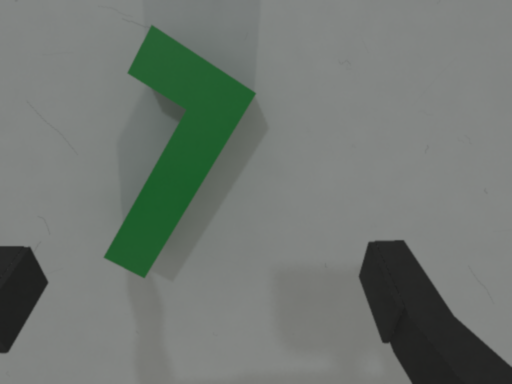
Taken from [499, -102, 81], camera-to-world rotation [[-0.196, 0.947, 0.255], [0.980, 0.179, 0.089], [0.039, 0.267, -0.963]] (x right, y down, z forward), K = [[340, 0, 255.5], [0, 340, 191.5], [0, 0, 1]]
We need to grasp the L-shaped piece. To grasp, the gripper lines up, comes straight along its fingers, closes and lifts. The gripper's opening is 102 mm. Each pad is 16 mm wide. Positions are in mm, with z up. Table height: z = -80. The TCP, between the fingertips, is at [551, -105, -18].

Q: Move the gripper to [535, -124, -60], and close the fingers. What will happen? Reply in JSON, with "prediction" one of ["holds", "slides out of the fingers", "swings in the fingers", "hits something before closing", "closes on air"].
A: {"prediction": "holds"}
